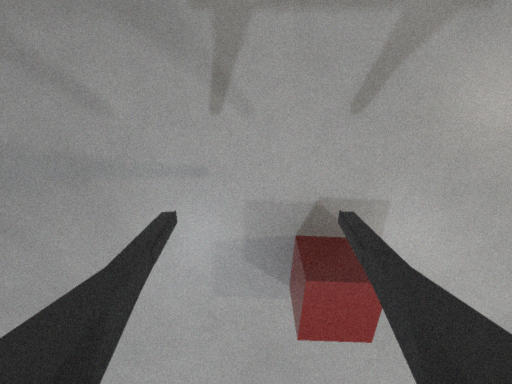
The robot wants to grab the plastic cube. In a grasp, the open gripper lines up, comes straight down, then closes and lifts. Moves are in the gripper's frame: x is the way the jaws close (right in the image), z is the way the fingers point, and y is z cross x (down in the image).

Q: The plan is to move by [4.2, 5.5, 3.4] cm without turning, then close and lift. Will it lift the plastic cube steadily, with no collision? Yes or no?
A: Yes
